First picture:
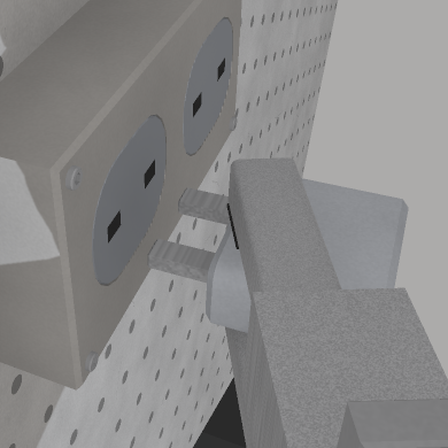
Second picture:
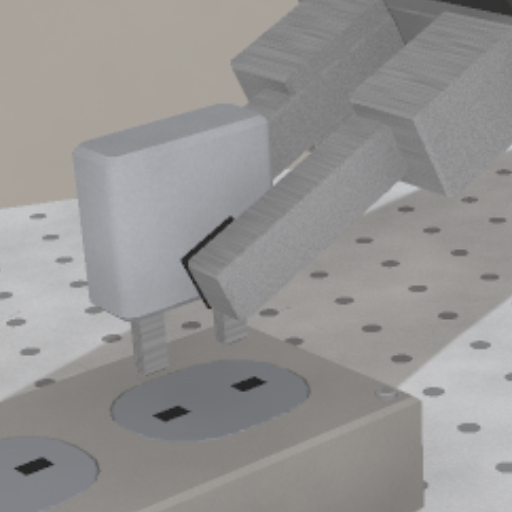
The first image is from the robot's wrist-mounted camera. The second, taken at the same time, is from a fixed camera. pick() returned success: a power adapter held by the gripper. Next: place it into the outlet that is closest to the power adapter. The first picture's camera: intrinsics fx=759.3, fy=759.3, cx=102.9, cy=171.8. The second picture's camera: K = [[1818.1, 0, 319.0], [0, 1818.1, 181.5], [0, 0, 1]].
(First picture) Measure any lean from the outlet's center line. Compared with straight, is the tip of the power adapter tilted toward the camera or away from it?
The tip is tilted 2° toward the camera.
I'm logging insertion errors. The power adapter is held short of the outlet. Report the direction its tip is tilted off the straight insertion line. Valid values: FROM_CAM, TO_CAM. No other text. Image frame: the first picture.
TO_CAM
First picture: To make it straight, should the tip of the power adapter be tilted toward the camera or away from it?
The tip should be tilted 2° away from the camera.
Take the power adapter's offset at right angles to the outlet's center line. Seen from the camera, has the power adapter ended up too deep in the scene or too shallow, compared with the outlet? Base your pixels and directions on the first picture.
Too deep
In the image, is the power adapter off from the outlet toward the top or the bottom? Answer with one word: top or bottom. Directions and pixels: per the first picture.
bottom
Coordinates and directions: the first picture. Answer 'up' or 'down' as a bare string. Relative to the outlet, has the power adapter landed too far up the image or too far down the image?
down
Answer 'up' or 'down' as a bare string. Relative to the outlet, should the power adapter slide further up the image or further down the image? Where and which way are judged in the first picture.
up
